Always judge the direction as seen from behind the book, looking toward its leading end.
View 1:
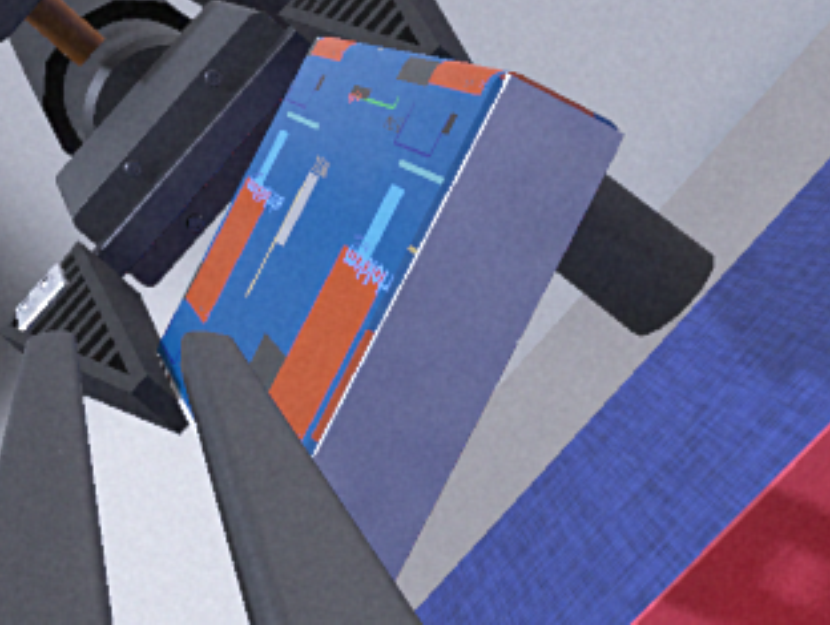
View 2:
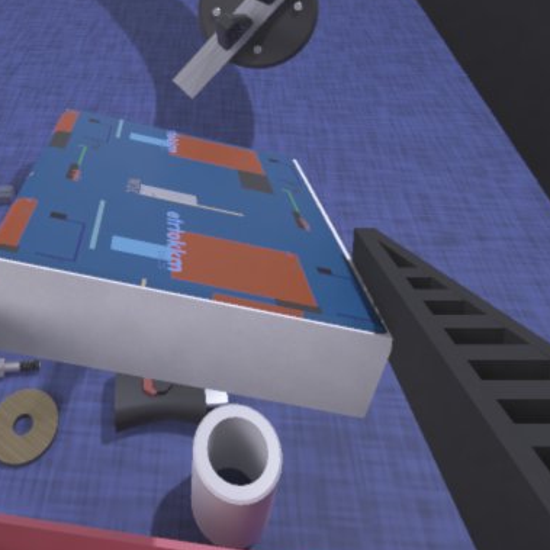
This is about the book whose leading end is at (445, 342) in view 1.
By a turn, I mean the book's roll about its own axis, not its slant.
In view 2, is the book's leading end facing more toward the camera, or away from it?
away
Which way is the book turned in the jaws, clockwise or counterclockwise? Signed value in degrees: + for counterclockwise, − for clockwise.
-14
